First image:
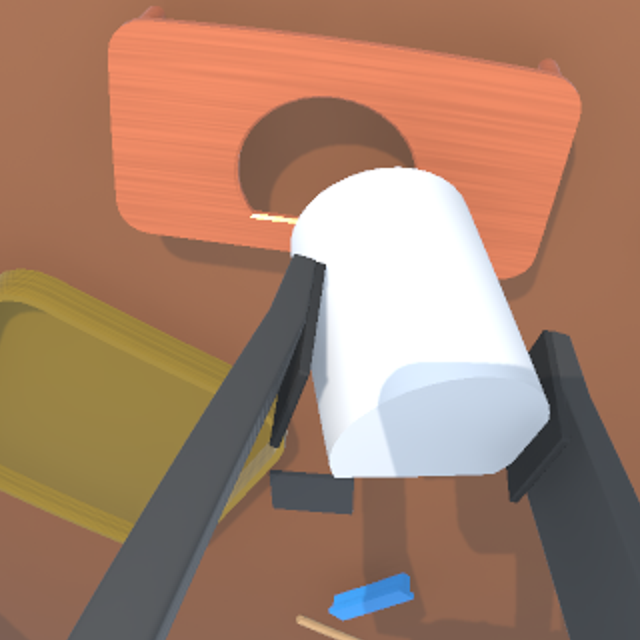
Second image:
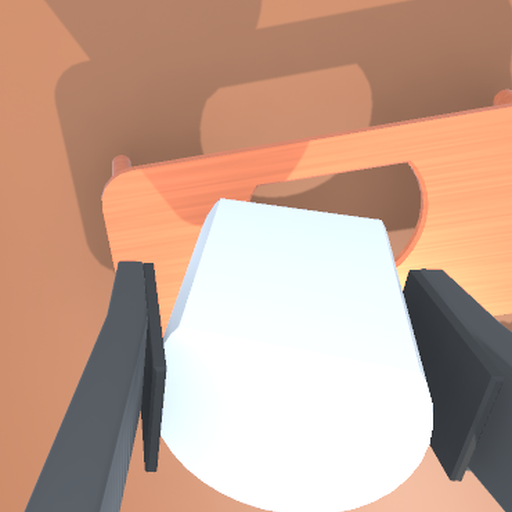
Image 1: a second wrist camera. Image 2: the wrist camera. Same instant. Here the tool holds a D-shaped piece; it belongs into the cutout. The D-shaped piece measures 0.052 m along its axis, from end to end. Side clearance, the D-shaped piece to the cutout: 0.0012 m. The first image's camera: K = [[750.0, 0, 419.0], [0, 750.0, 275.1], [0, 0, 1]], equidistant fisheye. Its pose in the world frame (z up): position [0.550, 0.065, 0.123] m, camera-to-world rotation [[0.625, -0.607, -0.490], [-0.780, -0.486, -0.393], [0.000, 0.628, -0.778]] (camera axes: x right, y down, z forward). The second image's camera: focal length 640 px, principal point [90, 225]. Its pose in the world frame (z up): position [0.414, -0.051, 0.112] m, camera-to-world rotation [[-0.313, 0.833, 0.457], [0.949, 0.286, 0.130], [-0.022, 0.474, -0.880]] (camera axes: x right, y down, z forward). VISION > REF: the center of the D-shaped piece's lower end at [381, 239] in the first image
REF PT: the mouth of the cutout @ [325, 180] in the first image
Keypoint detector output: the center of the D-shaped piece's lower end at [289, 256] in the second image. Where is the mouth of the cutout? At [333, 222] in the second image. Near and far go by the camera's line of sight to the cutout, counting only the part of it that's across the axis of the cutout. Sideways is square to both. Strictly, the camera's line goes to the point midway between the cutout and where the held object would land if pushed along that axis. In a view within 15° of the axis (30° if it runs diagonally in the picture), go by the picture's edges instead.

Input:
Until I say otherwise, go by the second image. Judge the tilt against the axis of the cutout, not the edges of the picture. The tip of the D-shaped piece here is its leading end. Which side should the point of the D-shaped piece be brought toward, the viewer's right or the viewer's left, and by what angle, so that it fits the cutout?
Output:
The viewer's left, 11.1°
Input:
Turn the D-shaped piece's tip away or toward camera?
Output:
toward
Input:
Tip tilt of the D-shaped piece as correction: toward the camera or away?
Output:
As correction, the tip should be tilted 11.8° toward the camera.
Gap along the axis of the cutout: 1.62 cm
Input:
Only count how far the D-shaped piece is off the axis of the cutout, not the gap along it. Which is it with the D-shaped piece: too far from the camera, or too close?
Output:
Too close to the camera, 8.1 mm.
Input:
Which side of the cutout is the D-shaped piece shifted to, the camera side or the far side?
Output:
The camera side, 8.1 mm.
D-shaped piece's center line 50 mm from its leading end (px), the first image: [438, 434]
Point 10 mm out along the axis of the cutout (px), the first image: [321, 204]
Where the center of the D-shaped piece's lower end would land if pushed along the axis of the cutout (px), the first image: [384, 198]
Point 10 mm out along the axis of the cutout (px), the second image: [347, 243]
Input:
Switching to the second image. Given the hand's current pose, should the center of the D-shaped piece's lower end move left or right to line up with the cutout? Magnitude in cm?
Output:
Right, 1.20 cm
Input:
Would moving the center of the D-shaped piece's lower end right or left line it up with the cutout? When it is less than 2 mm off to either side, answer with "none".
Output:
Right
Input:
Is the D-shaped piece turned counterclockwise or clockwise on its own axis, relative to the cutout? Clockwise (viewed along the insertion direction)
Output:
Clockwise
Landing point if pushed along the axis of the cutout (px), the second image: [273, 221]
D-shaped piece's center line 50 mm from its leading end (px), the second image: [282, 403]
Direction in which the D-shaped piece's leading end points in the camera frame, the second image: [0.29, -0.40, 0.87]
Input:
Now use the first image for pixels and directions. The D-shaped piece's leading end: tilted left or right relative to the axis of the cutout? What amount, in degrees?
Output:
Left, 14.8°
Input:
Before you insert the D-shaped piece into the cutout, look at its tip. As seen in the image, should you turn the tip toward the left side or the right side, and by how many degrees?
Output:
The right side, 14.8 degrees
